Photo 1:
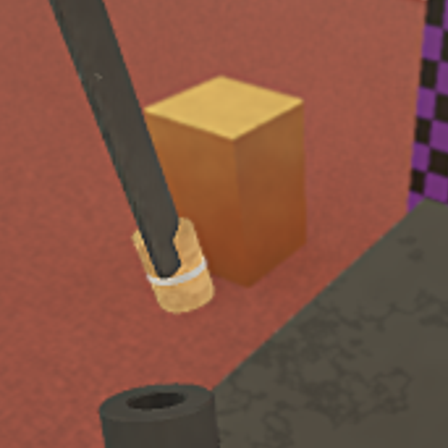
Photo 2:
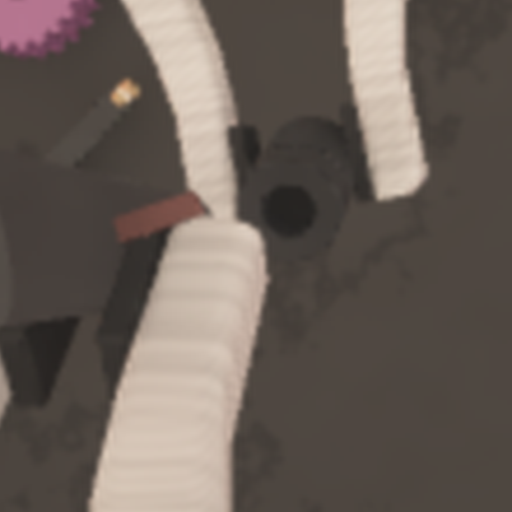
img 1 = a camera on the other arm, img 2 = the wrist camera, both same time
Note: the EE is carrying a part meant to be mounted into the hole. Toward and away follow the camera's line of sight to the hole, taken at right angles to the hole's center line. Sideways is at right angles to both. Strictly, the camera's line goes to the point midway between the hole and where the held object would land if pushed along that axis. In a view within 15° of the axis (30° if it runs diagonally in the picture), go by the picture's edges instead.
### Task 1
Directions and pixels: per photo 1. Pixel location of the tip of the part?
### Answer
(187, 298)
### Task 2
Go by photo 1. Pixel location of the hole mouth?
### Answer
(157, 399)
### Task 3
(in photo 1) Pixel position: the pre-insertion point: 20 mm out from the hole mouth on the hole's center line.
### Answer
(135, 241)
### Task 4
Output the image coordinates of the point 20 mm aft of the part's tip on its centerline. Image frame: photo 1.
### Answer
(124, 128)
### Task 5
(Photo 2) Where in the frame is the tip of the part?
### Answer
(219, 246)
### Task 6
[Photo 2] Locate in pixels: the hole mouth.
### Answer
(288, 211)
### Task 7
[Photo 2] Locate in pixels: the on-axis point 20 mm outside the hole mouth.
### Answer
(260, 268)
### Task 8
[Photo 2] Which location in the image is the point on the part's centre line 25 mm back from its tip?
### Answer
(170, 243)
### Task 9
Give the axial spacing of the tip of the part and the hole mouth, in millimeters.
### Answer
13
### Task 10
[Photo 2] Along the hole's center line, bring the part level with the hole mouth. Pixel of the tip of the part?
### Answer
(242, 210)
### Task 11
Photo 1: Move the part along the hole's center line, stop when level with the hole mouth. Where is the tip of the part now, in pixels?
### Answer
(199, 402)
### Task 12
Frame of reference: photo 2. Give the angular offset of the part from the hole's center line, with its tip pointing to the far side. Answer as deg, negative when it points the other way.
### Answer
+20
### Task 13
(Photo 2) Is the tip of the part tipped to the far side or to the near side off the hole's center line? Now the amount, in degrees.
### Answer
20° to the far side
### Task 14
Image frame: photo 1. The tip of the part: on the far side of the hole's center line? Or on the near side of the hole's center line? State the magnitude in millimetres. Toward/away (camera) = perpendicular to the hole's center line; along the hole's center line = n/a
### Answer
3 mm to the near side
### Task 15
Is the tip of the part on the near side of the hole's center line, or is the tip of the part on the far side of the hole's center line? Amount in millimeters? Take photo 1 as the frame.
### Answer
3 mm to the near side
